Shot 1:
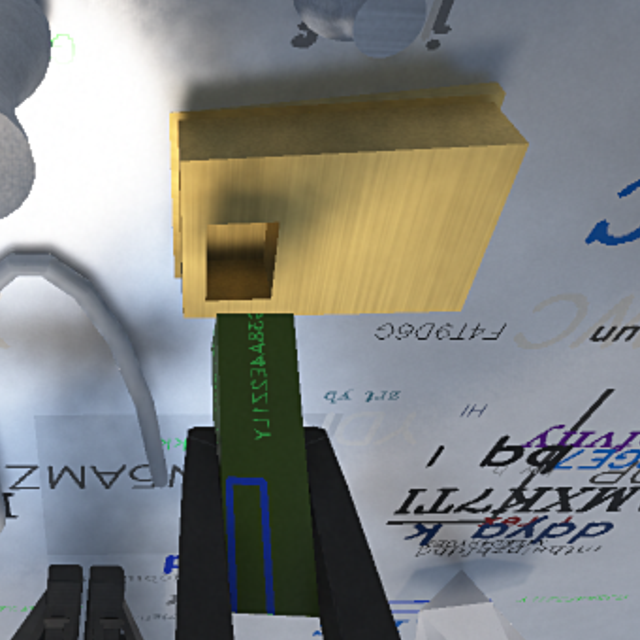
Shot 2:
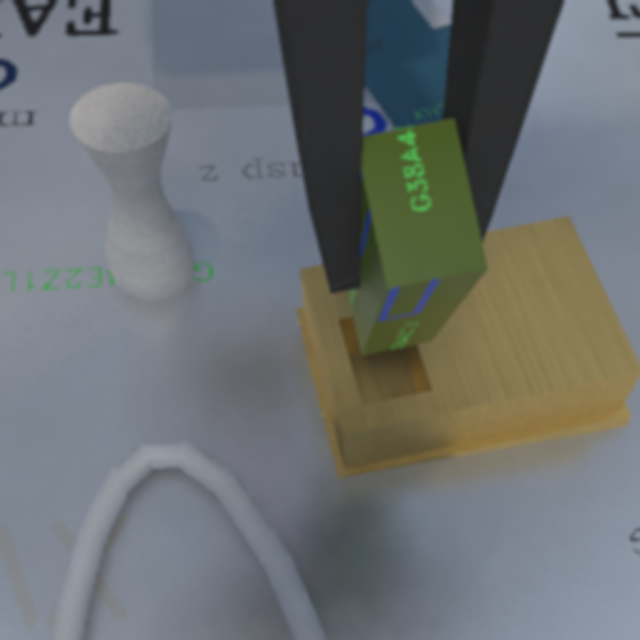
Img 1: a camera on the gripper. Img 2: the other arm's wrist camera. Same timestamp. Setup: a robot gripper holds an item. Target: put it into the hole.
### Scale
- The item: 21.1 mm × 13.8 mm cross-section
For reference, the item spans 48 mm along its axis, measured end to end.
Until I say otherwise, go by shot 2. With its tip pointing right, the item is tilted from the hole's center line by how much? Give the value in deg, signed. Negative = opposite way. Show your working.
Tip at [385, 295]
30 mm back along its center line: [404, 245]
If it were straight, that would be at [390, 177]
The difference has a component of 16.8 px right
At about 6.36 px/mm, that's 16.8 / 6.36 = 2.6 mm
Its rear end leans asin(2.6 / 30) = 5° that way, so its tip points left
=> -5
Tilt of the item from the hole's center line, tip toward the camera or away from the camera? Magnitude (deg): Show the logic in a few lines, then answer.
Tip at [385, 295]
30 mm back along its center line: [404, 245]
If it were straight, that would be at [390, 177]
The difference has a component of 56.5 px toward the camera
At about 4.79 px/mm, that's 56.5 / 4.79 = 11.8 mm
Its rear end leans asin(11.8 / 30) = 23° that way, so its tip points away from the camera
=> 23° away
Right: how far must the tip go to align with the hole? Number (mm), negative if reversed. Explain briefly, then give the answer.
Tip at [385, 295], hole at [384, 354]
Gap along the axis ≈ 20.2 mm
Pushed straight in, it lands at [382, 354]
Its miss has a component of 1.7 px left
Scale that way ≈ 4.7 px/mm
Offset = 1.7 / 4.7 = 0.4 mm
=> 0.4
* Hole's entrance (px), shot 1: [240, 263]
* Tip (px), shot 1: [249, 331]
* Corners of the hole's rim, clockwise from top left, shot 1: [206, 225], [279, 222], [271, 299], [205, 301]
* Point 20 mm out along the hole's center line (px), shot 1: [250, 331]
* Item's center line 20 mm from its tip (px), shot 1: [254, 435]
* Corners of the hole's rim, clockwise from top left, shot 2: [337, 319], [404, 305], [432, 390], [362, 405]
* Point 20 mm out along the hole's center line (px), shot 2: [387, 295]
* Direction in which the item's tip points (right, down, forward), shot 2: [-0.02, 0.07, 1.00]
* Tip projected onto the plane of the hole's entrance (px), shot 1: [238, 263]
